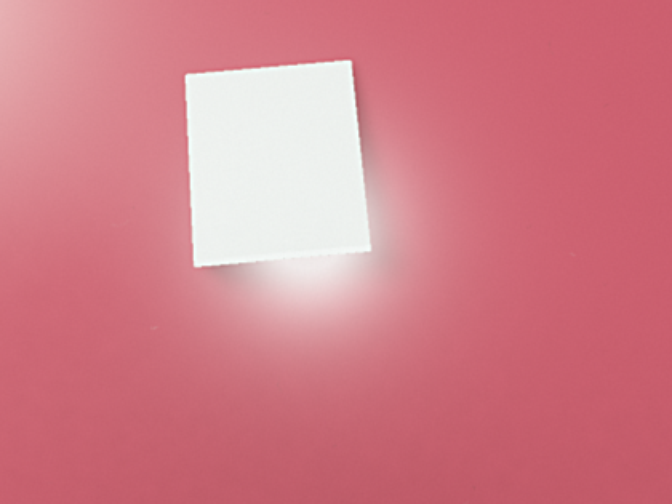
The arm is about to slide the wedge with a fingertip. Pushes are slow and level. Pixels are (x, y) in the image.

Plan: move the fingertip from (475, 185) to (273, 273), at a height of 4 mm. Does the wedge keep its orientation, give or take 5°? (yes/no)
no
